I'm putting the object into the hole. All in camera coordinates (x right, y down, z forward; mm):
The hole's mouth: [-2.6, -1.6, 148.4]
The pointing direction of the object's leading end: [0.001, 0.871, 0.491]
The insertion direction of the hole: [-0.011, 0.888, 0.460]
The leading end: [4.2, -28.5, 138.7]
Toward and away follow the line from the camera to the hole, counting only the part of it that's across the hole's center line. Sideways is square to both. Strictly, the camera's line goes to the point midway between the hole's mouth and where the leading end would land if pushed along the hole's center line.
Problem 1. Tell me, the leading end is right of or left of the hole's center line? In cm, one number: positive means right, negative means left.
+0.65
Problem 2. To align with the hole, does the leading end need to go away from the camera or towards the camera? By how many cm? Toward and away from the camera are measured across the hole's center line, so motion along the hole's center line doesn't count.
Towards, 0.39 cm
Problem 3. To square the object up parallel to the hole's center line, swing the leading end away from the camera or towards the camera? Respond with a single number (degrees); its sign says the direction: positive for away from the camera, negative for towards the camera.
-2
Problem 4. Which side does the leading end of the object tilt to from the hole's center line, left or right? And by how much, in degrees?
Right, 1°
